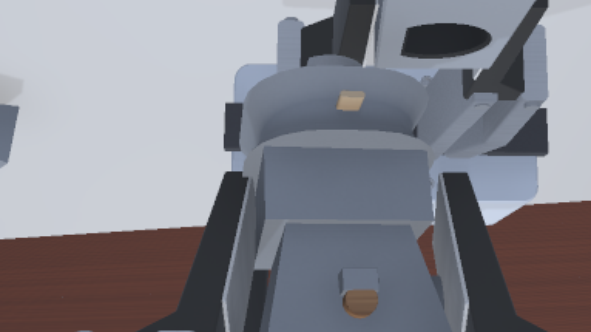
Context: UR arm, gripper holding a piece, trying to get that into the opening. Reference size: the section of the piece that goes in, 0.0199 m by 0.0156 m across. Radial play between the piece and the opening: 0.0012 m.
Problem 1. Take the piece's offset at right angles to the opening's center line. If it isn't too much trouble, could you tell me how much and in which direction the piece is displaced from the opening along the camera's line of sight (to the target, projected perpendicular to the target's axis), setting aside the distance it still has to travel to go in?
10 mm away from the camera
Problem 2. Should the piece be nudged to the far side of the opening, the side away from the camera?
No
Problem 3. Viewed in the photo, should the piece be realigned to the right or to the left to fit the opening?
Right
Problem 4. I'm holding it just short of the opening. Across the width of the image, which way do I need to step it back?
To the right.
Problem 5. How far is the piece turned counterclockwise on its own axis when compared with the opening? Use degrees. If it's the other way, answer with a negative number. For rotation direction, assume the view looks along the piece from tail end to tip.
-11
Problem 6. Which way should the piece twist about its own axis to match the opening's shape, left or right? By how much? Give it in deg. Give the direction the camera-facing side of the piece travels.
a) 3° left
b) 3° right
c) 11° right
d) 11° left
d
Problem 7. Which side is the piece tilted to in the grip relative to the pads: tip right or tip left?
left
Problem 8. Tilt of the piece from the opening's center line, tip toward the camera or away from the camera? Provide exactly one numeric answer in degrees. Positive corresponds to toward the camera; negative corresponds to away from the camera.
-14
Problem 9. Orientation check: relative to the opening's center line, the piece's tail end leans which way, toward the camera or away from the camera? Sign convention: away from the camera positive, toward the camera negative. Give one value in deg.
-14
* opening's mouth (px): (437, 42)
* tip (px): (326, 76)
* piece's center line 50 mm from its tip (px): (336, 275)
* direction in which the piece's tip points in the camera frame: [-0.04, -0.94, 0.34]
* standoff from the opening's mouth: 5 mm
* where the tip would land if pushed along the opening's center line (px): (326, 58)
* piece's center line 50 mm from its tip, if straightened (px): (324, 282)
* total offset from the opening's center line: 28 mm
